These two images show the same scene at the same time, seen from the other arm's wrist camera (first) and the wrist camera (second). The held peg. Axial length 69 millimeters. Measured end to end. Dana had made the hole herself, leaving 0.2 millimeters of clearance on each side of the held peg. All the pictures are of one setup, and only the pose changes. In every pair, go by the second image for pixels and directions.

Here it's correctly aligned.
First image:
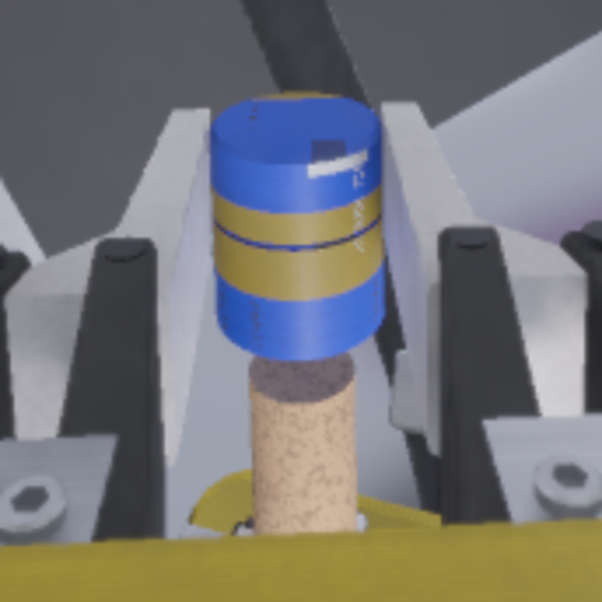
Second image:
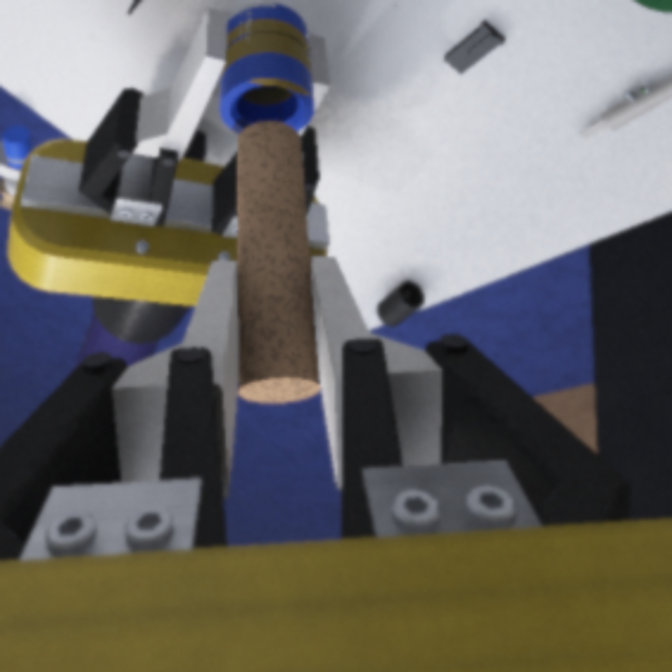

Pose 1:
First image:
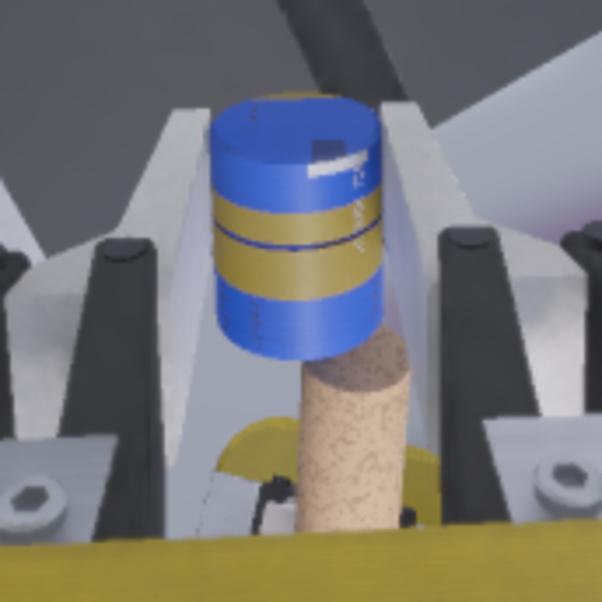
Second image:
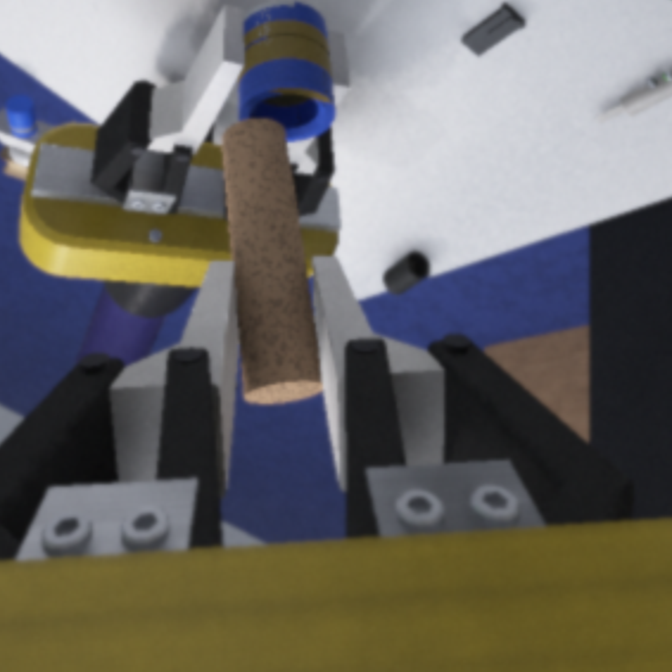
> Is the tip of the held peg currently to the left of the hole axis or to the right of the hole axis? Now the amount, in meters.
Left, 0.010 m
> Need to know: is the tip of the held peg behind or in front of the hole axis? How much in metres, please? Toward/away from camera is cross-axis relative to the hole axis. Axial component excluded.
0.000 m
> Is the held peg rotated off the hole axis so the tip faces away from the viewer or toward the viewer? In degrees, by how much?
Away, 2.1°
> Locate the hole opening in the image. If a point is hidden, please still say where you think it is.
[287, 116]

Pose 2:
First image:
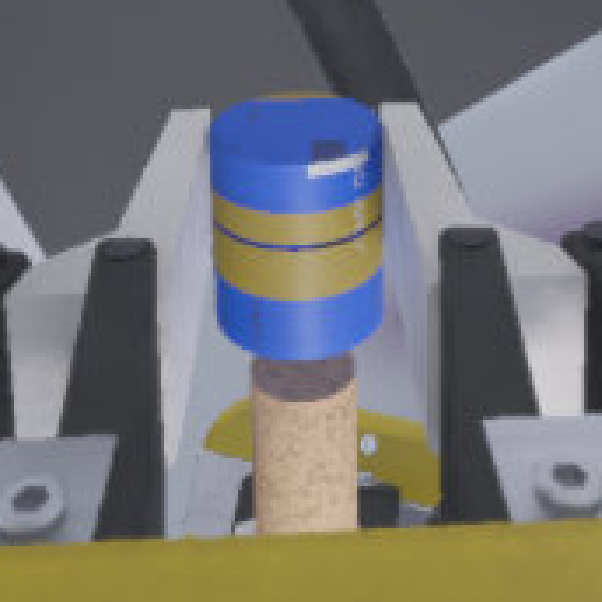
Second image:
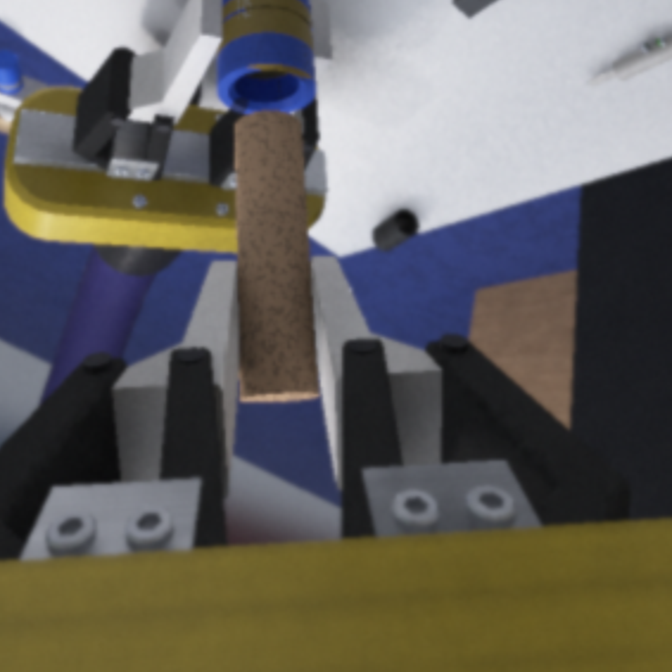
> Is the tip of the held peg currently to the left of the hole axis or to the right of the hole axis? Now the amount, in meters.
0.000 m
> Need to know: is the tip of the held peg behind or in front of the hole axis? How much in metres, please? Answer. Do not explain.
0.000 m
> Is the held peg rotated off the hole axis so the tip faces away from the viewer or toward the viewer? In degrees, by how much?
0.0°
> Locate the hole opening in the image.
[267, 91]
